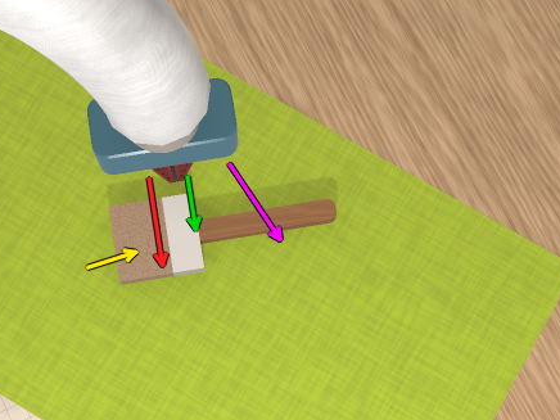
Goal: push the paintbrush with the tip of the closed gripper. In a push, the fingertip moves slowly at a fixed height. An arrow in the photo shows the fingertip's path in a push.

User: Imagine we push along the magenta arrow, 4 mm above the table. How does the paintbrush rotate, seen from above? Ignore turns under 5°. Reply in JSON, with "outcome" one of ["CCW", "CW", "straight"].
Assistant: {"outcome": "CW"}
